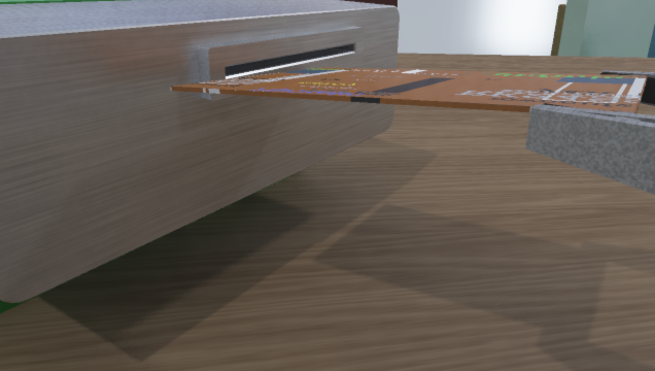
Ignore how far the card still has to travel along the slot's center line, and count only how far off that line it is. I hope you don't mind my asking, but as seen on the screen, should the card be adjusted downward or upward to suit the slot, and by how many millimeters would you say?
Upward, 7 mm
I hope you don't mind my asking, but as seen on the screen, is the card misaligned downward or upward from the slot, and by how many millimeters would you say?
Downward, 7 mm
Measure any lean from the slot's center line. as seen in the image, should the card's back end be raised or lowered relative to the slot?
it should be lowered.
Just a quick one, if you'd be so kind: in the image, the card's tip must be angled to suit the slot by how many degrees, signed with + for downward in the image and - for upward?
-7°
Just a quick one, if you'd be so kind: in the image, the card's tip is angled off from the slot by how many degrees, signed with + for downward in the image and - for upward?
+7°
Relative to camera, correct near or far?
Far
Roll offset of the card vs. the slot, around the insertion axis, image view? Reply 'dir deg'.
cw 4
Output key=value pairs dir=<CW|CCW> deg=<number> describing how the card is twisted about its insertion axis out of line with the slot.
dir=CW deg=4
